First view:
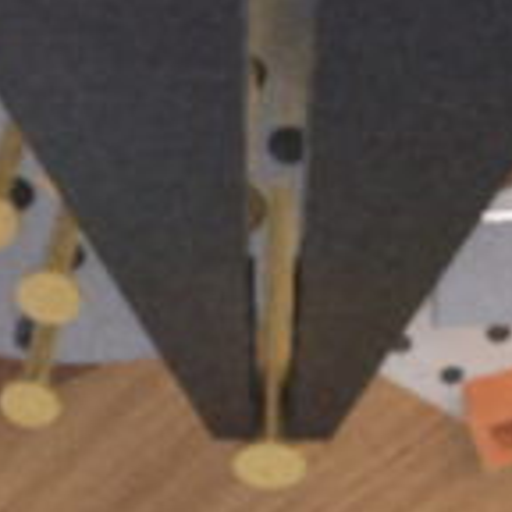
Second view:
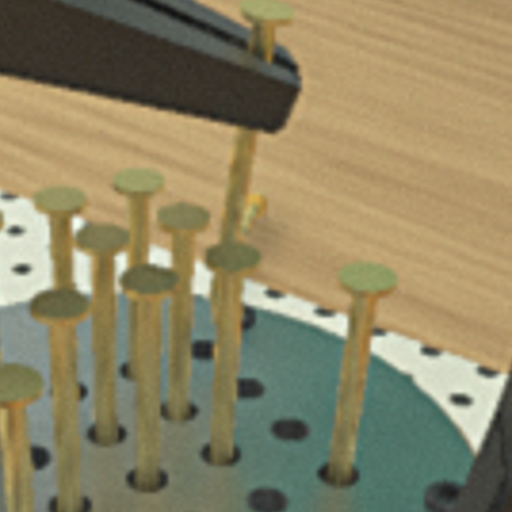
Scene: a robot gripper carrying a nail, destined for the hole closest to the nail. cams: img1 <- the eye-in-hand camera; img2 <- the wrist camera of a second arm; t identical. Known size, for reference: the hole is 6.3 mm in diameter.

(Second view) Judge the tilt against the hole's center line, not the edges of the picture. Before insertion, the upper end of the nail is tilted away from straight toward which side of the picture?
Right
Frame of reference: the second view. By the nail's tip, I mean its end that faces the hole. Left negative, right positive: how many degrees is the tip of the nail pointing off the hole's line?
-6°
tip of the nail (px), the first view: (281, 175)
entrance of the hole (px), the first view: (289, 145)
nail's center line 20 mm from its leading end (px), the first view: (277, 276)
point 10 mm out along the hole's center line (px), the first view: (289, 184)
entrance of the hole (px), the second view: (204, 350)
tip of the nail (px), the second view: (214, 324)
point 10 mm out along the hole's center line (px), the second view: (207, 296)
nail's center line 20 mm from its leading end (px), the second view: (233, 210)
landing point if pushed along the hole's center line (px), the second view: (212, 354)
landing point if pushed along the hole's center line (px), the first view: (281, 153)
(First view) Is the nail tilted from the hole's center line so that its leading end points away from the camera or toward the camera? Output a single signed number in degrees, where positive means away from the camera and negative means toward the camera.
-6
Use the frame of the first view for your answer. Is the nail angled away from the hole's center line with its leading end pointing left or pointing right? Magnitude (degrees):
1 degree right
